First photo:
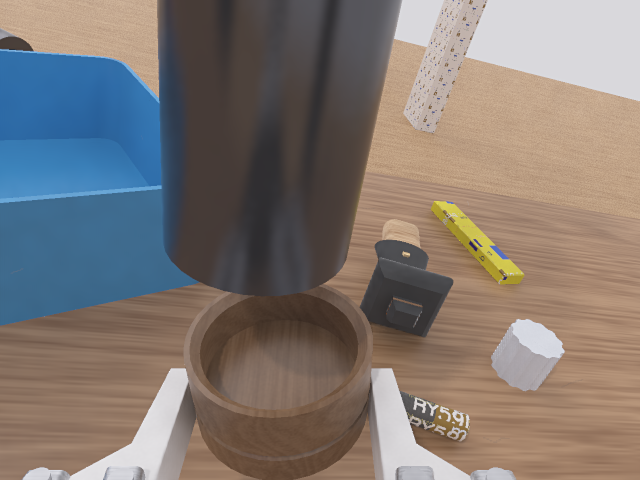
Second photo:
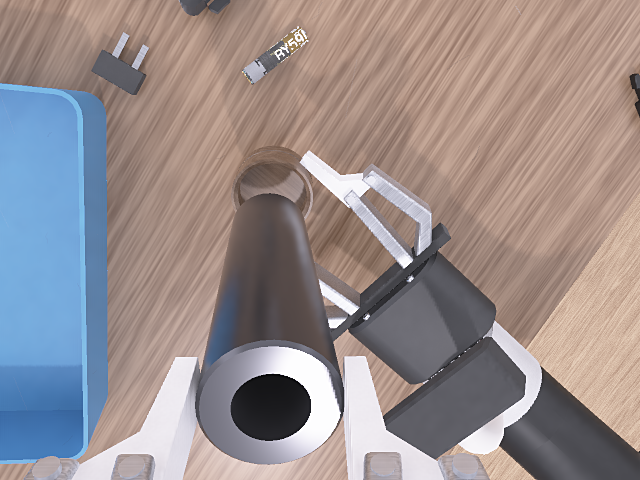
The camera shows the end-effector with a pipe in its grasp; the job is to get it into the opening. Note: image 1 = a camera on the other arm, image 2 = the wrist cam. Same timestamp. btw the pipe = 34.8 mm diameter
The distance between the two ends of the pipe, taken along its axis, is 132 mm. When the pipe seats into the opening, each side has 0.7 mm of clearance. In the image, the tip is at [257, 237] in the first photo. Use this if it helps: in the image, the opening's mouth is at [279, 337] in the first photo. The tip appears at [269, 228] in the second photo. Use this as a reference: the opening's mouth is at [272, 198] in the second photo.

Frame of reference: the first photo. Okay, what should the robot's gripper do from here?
Tilt the pipe's tail end 9° to the left, pivoting on its tip. Move the pipe 2.9 mm to the right and 2.1 mm away from the viewer. Then guide it straight in.
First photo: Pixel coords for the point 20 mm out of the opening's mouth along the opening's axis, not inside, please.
[274, 268]
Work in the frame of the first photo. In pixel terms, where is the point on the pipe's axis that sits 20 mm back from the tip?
[267, 139]
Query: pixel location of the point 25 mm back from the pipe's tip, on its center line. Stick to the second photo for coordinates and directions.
[269, 247]
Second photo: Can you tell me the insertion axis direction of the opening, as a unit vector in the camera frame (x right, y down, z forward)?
[-0.03, -0.46, 0.89]
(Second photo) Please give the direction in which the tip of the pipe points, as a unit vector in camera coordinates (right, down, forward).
[-0.10, -0.34, 0.94]
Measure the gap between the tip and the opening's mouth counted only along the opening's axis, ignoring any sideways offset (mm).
29.3
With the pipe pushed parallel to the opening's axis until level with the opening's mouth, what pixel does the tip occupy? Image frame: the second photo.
[272, 204]
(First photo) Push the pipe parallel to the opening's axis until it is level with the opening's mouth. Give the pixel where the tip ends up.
[267, 345]
